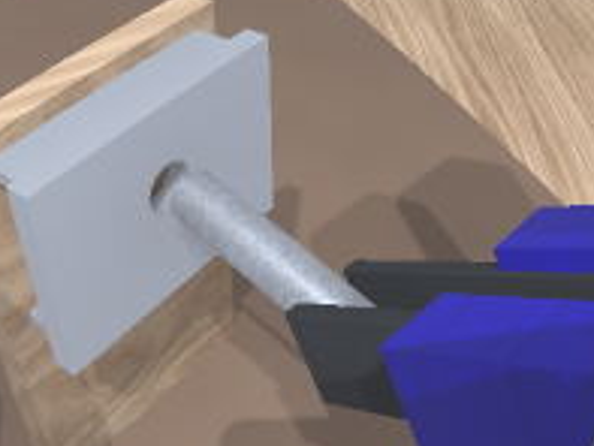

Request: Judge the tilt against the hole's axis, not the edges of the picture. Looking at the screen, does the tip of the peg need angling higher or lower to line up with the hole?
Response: Lower
